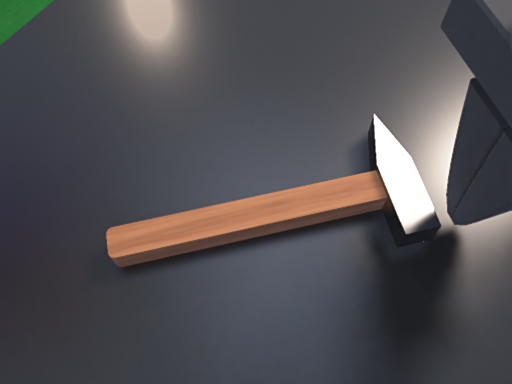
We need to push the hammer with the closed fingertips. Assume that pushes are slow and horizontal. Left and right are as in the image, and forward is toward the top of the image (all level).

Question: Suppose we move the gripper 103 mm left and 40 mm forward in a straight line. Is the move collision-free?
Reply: No.
